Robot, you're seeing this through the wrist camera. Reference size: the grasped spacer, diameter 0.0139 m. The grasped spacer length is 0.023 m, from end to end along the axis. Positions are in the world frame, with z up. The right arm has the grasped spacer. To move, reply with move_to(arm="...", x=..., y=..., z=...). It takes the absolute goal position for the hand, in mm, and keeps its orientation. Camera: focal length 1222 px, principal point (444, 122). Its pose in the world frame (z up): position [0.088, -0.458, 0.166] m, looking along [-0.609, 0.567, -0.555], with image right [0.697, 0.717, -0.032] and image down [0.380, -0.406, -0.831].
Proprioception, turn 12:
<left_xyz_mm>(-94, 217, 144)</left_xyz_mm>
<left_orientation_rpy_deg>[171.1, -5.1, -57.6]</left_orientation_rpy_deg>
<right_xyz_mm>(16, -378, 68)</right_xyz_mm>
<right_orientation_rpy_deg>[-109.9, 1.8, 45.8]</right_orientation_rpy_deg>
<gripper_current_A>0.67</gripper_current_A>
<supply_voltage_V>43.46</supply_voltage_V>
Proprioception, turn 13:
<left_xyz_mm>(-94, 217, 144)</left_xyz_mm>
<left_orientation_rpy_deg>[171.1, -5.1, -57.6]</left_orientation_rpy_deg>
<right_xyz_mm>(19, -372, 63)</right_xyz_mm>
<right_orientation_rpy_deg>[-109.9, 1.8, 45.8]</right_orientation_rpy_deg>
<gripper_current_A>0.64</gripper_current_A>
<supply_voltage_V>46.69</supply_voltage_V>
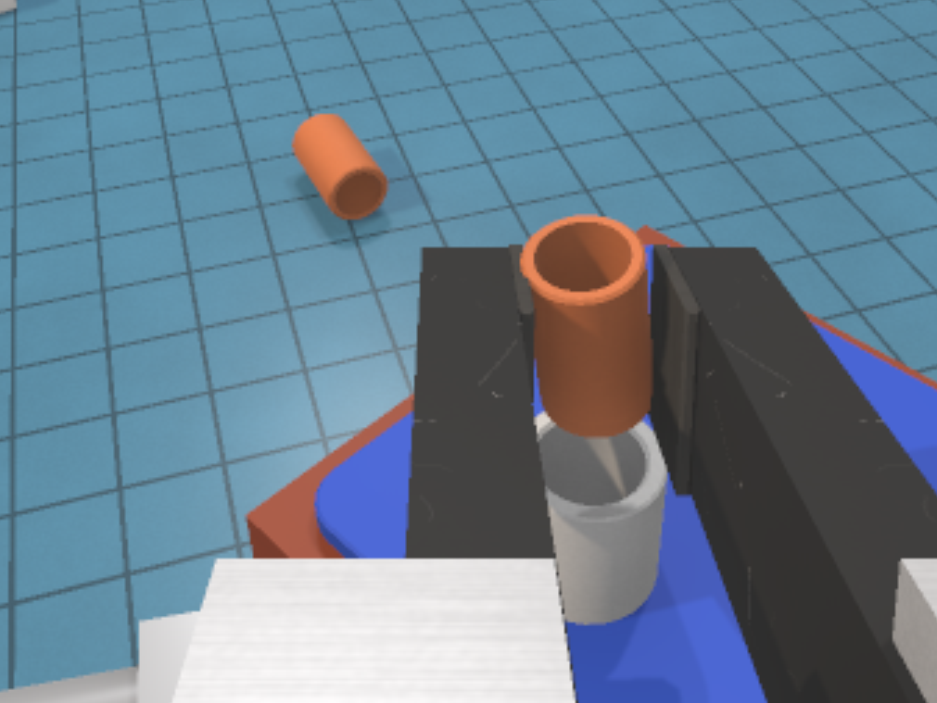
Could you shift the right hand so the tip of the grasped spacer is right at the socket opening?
move_to(arm="right", x=18, y=-371, z=49)
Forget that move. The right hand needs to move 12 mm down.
move_to(arm="right", x=19, y=-372, z=51)
